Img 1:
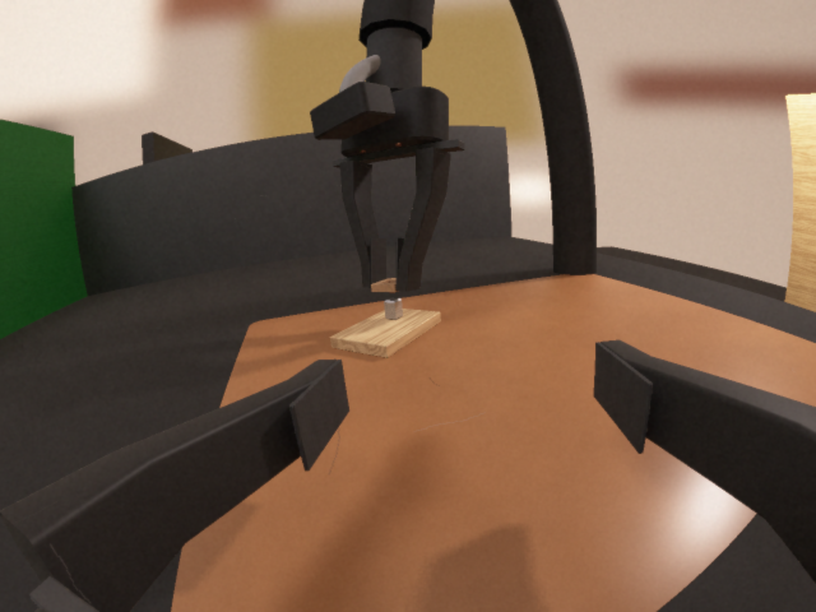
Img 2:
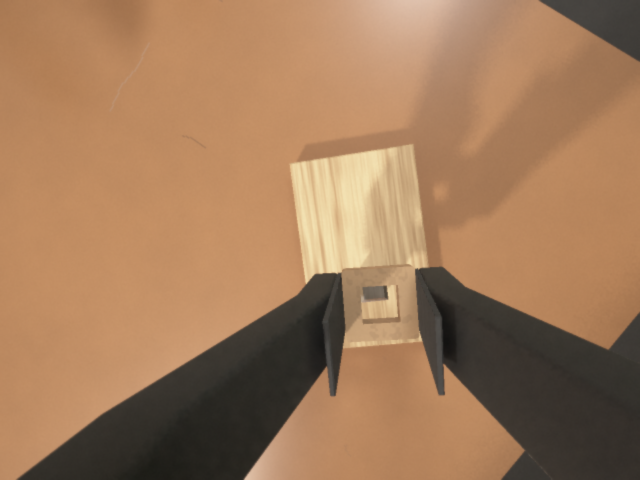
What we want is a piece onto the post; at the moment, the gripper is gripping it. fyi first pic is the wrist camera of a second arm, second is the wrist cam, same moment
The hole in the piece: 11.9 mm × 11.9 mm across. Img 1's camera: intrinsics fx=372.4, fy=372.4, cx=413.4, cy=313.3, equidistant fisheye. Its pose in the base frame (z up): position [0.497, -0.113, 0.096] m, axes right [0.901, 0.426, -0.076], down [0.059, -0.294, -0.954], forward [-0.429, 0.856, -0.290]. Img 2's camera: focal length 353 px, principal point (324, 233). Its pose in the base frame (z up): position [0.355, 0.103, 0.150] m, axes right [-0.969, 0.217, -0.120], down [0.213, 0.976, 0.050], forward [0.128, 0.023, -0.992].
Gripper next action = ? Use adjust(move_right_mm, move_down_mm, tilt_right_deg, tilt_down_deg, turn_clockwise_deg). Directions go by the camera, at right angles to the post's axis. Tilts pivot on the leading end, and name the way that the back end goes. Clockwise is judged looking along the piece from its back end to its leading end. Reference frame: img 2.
adjust(-1.7, -2.4, -3, 1, -3)
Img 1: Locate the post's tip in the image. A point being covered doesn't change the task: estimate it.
(392, 299)
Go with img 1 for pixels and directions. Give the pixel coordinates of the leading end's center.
(392, 288)
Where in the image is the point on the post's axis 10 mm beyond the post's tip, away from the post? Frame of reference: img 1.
(391, 286)
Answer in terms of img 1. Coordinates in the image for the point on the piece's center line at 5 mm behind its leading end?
(391, 282)
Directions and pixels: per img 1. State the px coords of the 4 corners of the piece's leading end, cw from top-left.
(371, 292), (389, 285), (412, 285), (395, 292)
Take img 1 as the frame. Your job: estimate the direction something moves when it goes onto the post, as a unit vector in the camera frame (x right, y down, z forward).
[0.08, 0.95, 0.29]
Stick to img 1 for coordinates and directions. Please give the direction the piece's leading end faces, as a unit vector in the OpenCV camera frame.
[0.13, 0.96, 0.26]
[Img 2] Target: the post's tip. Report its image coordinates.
(373, 288)
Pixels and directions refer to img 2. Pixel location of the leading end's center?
(378, 300)
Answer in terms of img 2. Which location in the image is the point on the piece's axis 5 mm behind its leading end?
(380, 304)
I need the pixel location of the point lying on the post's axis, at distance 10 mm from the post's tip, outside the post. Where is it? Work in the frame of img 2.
(373, 294)
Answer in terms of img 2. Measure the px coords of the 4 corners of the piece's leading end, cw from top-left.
(341, 268), (411, 263), (416, 332), (346, 336)
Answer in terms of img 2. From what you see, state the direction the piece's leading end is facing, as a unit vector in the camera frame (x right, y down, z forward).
[0.06, -0.04, 1.00]
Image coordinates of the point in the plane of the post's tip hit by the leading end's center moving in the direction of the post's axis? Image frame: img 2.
(377, 295)
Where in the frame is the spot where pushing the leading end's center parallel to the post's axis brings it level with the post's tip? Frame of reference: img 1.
(392, 298)
